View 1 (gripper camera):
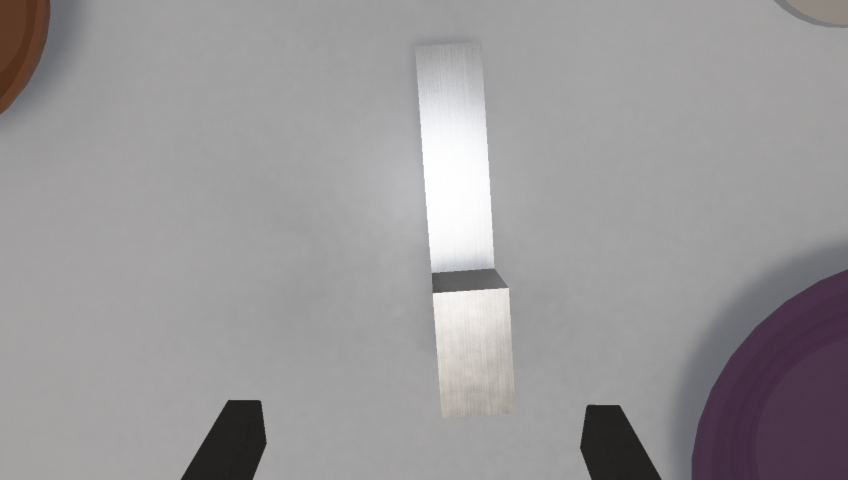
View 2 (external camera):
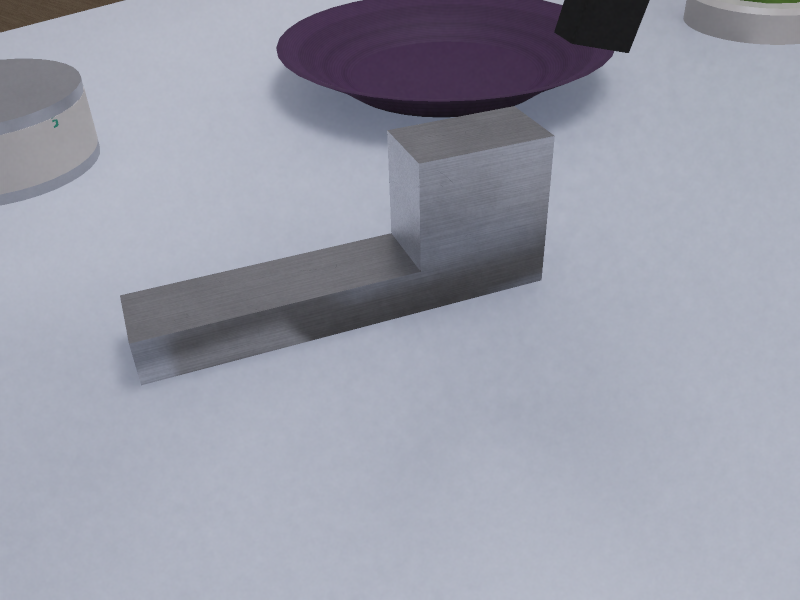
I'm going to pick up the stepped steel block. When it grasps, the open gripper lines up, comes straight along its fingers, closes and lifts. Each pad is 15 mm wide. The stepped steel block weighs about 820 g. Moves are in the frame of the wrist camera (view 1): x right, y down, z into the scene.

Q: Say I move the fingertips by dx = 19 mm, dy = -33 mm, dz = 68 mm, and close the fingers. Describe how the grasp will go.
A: It's held firmly, and lifts cleanly.

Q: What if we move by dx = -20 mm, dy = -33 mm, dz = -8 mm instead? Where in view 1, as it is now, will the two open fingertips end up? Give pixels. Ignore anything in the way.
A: (174, 302) and (514, 306)
